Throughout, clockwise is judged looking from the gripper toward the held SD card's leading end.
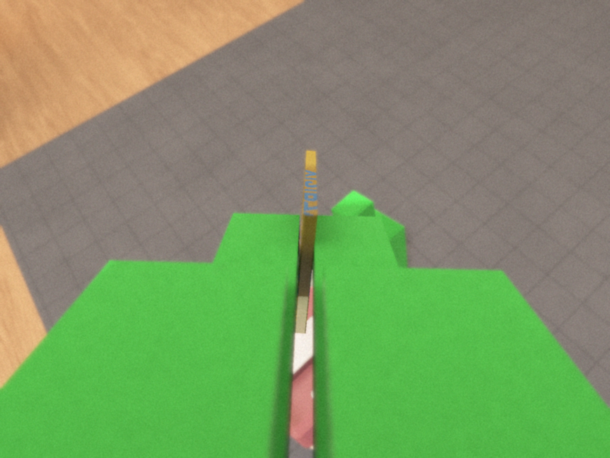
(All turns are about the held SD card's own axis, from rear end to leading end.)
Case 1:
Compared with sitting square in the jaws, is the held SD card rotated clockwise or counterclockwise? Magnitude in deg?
Clockwise, 3°
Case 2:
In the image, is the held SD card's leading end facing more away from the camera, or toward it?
Away
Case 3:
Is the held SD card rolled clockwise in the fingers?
Yes
